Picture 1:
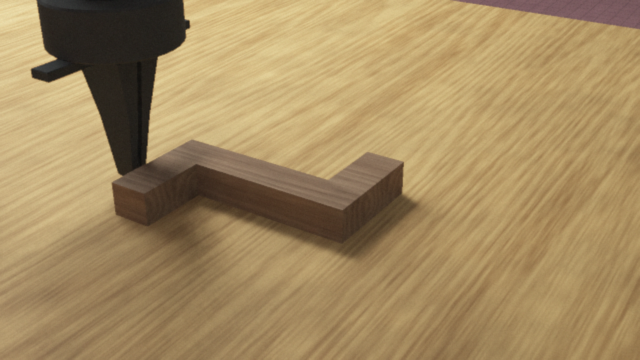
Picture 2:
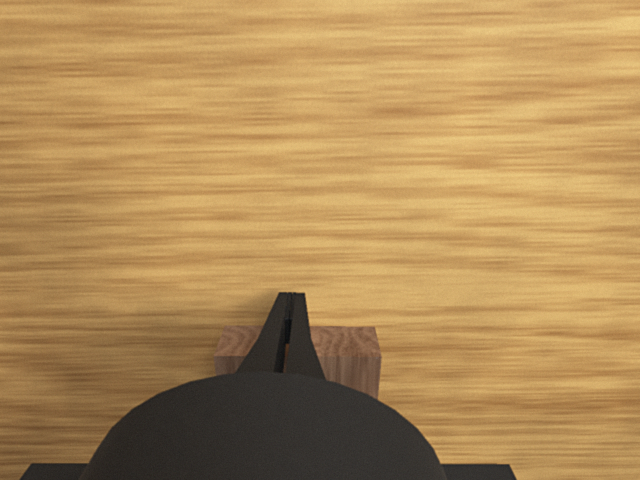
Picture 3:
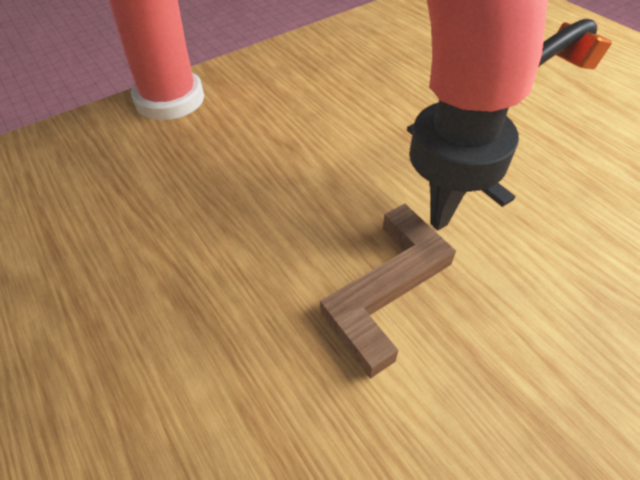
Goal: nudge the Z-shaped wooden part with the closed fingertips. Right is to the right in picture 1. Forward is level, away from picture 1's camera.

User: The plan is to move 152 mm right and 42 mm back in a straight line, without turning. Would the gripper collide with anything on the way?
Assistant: Yes
